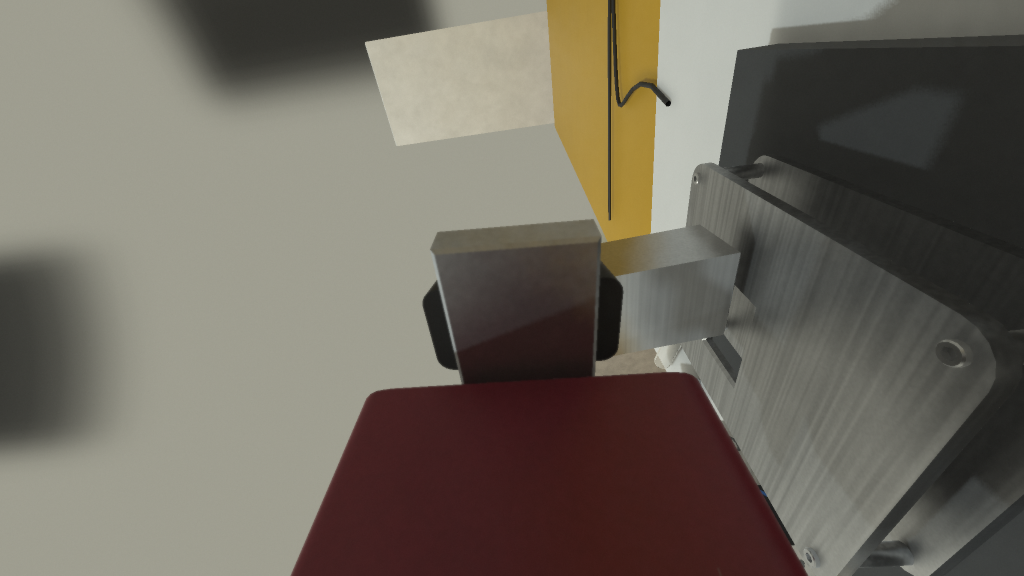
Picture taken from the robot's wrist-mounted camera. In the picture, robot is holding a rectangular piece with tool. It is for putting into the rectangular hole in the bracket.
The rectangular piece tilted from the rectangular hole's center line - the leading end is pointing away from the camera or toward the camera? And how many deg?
Away, 5 deg
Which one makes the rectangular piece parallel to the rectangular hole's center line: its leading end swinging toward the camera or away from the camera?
Toward
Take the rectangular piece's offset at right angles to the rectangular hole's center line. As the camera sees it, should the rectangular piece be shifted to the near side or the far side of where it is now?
the far side
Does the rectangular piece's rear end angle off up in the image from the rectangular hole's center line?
No
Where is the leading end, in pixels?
[715, 278]
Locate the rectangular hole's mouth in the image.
[724, 326]
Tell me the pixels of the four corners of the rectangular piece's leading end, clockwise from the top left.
[705, 228], [741, 253], [725, 328], [695, 297]
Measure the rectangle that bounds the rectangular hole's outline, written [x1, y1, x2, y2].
[703, 269, 753, 384]
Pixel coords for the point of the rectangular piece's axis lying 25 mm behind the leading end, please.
[639, 293]
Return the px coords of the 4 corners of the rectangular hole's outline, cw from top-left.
[716, 269], [753, 308], [733, 384], [703, 340]
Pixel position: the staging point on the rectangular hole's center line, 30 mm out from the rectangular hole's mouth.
[635, 335]
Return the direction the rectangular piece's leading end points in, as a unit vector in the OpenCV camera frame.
[0.98, -0.19, 0.01]
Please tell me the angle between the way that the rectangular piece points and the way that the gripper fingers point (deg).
83 deg
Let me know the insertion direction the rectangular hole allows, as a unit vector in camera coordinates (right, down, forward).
[0.99, -0.11, -0.08]
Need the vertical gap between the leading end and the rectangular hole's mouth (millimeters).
4.3 mm
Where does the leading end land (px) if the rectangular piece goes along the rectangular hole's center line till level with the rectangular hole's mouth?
[729, 277]
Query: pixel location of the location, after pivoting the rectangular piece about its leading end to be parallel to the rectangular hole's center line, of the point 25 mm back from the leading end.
[636, 287]
